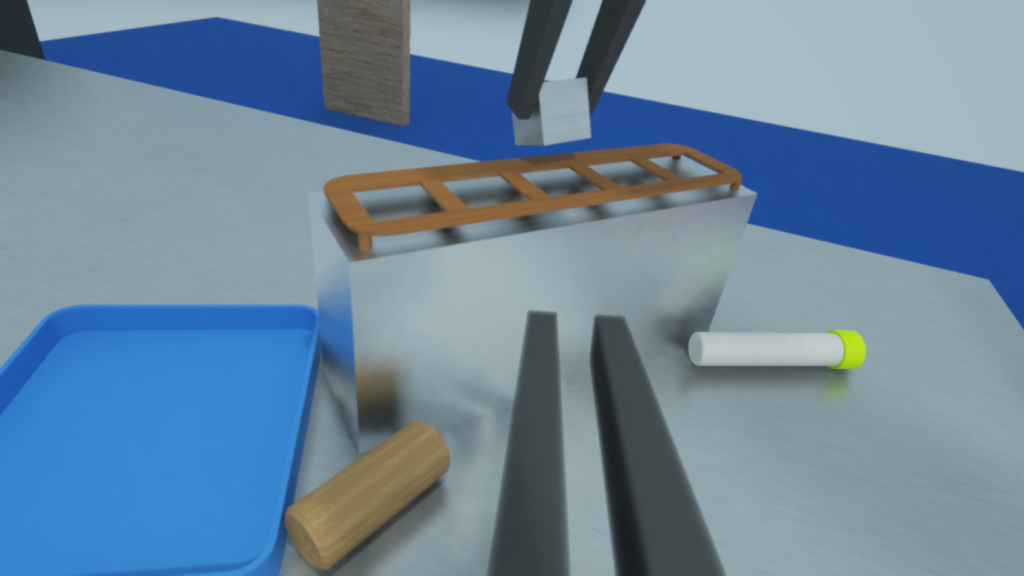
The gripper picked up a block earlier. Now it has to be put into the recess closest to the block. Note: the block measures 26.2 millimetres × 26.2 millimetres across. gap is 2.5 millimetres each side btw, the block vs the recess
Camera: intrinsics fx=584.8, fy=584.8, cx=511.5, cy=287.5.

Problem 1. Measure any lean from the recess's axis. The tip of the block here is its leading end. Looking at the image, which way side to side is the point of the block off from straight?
Right
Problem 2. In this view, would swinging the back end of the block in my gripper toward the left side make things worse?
Yes
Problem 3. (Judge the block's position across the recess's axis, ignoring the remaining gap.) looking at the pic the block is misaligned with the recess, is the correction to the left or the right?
to the right
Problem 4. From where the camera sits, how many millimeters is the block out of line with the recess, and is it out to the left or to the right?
7 mm, to the left
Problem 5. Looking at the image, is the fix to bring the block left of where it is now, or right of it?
The fix is to bring it right.
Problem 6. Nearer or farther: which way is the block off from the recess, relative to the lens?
Farther
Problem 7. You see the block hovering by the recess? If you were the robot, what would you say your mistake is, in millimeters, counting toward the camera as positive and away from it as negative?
-9 mm
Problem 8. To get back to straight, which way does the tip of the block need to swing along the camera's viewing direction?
Away from the camera
